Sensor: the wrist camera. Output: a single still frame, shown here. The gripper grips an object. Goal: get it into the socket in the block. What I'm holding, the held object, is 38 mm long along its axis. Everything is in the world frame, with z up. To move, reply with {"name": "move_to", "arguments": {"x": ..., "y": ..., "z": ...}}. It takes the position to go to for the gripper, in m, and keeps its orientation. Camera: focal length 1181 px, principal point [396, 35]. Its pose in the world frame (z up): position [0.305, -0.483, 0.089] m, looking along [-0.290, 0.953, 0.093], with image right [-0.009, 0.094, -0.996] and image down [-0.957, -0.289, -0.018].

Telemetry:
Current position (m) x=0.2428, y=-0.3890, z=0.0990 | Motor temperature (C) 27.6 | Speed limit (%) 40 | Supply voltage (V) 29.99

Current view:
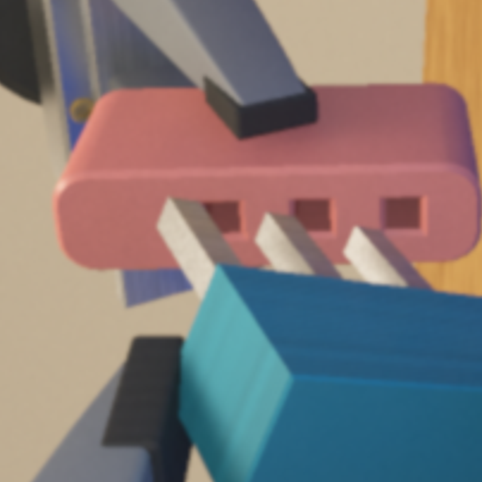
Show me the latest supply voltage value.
29.99 V

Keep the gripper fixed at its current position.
{"name": "move_to", "arguments": {"x": 0.2428, "y": -0.3890, "z": 0.0990}}

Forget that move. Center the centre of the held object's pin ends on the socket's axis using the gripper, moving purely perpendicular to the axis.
{"name": "move_to", "arguments": {"x": 0.2310, "y": -0.3875, "z": 0.0963}}
